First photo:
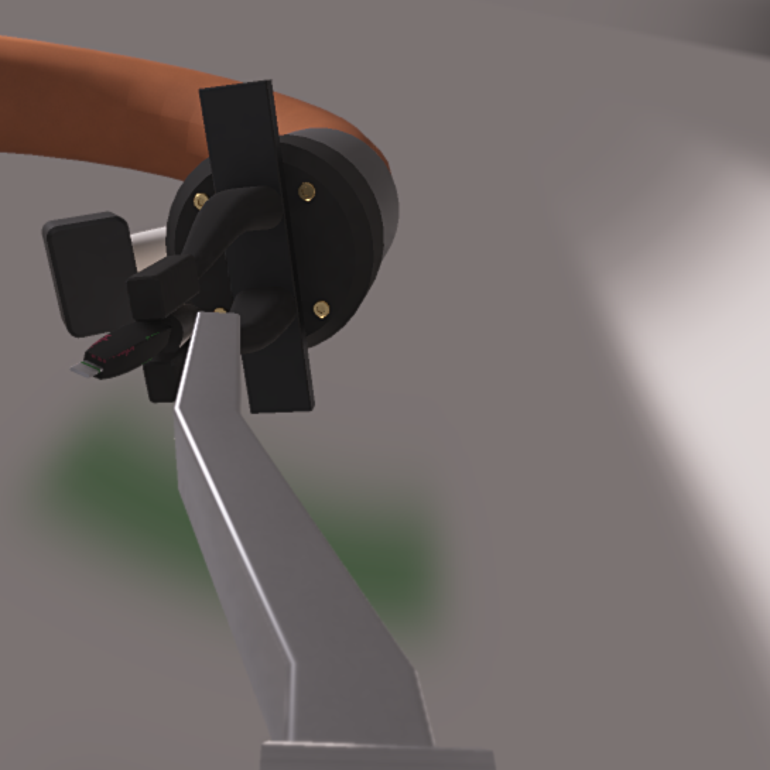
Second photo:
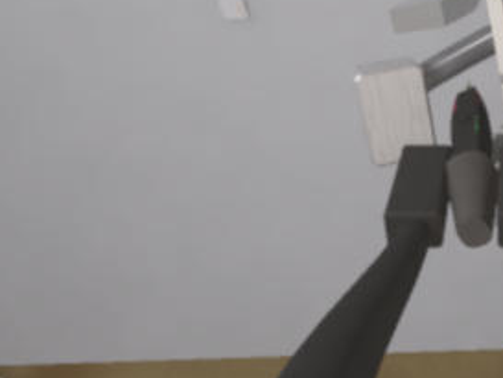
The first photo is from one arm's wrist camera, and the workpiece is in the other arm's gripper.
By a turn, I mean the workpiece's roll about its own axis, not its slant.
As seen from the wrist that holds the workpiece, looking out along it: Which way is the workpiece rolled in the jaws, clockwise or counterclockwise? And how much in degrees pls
25° counterclockwise
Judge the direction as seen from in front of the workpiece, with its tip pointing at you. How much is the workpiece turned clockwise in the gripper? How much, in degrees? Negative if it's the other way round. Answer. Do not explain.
25
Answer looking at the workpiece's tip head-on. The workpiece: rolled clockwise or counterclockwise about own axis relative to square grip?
Clockwise
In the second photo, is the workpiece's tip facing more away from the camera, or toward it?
Away
